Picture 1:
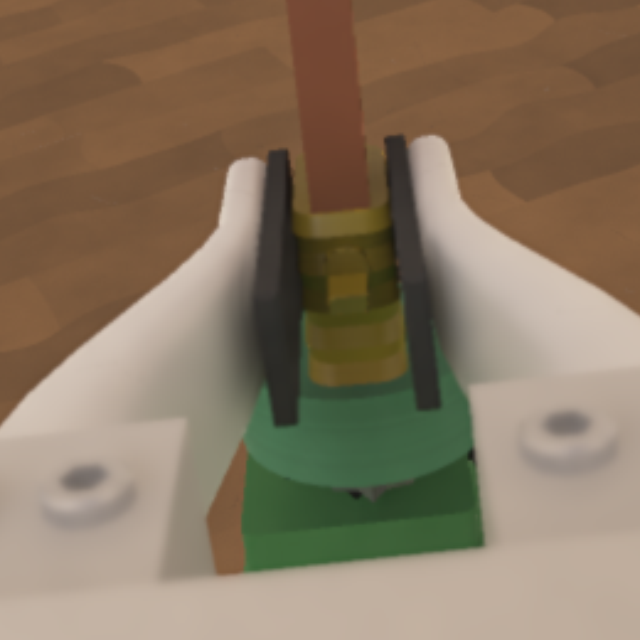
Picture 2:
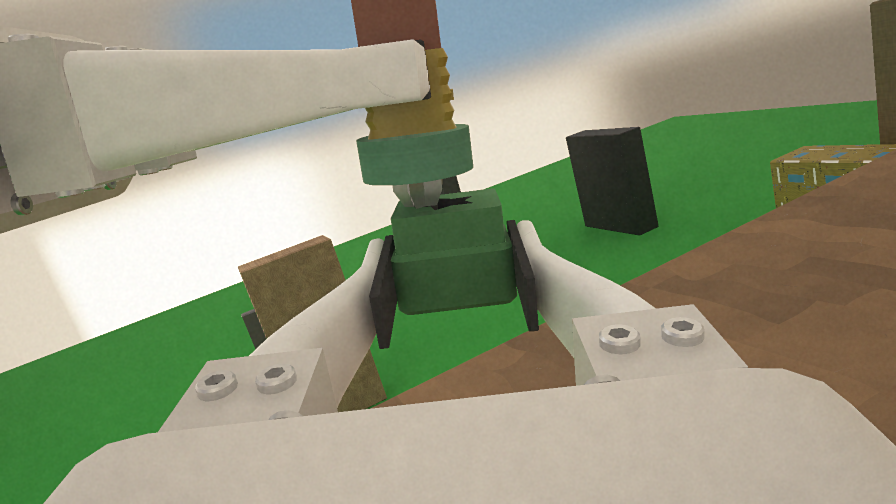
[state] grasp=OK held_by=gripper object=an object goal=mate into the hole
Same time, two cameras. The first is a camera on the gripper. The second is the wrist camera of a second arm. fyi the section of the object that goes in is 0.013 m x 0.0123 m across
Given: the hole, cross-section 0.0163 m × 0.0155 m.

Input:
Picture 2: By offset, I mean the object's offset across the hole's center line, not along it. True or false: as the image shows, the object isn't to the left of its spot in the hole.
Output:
False
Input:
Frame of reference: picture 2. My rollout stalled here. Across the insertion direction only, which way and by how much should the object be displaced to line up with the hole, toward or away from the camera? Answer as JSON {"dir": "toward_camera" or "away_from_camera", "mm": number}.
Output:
{"dir": "away_from_camera", "mm": 2}
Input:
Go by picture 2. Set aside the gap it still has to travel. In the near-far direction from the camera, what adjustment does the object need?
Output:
Move it farther from the camera.
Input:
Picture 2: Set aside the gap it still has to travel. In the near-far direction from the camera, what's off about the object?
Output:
It's too near the camera.
